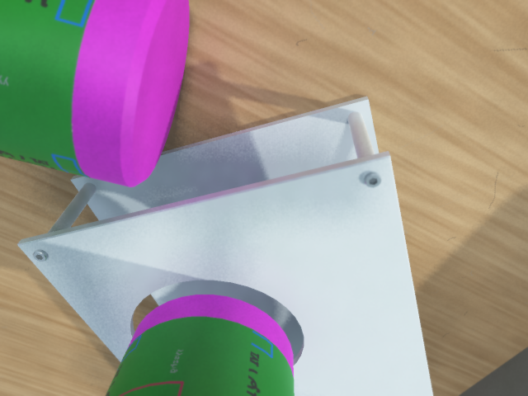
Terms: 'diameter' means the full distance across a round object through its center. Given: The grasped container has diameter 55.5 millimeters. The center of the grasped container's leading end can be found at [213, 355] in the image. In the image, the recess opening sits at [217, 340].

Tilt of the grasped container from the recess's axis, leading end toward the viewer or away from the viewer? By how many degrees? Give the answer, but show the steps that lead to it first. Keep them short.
If it were straight, the grasped container would be seen about 58° from end-on
It's seen about 47° from end-on
Its tail end leans 58 - 47 = 11° toward the viewer, so its leading end points away from the viewer
Final answer: away, 11 degrees

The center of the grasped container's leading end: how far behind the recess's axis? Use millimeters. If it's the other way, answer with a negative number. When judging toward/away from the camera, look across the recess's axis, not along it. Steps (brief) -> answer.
Leading end at [213, 355], recess at [217, 340]
Gap along the axis ≈ 8.8 mm
Pushed straight in, it lands at [217, 333]
Its miss has a component of 6.7 px toward the viewer
Scale that way ≈ 1.65 px/mm
Offset = 6.7 / 1.65 = 4.1 mm
Final answer: -4.1
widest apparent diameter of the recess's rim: 175 px
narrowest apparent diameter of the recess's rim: 105 px
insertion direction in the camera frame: [0.05, -0.57, 0.82]
